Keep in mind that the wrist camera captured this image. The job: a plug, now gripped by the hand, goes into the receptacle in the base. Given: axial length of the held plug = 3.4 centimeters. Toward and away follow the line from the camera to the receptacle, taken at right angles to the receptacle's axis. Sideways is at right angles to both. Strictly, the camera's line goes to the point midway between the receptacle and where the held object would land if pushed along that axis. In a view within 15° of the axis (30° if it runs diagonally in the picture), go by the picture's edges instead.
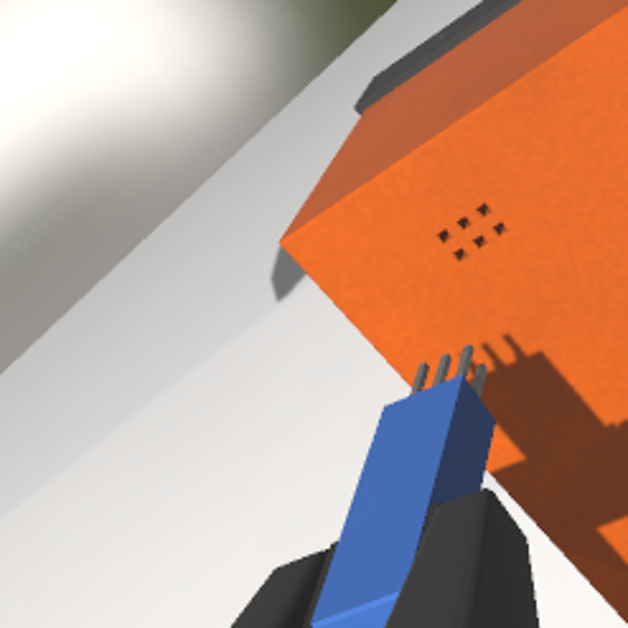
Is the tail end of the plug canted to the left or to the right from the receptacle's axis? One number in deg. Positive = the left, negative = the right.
-2
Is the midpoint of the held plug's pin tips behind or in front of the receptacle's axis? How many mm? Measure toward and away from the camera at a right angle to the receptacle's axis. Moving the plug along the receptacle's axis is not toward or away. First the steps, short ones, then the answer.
Tip at (453,366), receptacle at (472,233)
Gap along the axis ≈ 6.9 mm
Pushed straight in, it lands at (465,330)
Its miss has a component of 94.2 px away from the viewer
Scale that way ≈ 8.59 px/mm
Offset = 94.2 / 8.59 = 11.0 mm
So: behind, 11.0 mm
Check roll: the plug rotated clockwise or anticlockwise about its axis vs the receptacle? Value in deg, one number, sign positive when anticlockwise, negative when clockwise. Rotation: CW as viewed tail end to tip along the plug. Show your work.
Across its tip, its midline runs from (427,376) to (479,355)
Matched to the receptacle, that would run from (430,379) to (476,352)
So it's rolled about 9° clockwise
So: -9
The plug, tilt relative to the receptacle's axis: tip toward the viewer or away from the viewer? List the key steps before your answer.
Tip at (453,366)
30 mm back along its center line: (389,593)
If it were straight, that would be at (383,568)
The difference has a component of 23.0 px away from the viewer
At about 9.94 px/mm, that's 23.0 / 9.94 = 2.3 mm
Its tail end leans asin(2.3 / 30) = 4° that way, so its tip points toward the viewer
So: toward
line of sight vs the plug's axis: 38°
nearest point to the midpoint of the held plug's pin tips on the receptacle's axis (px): (460,265)
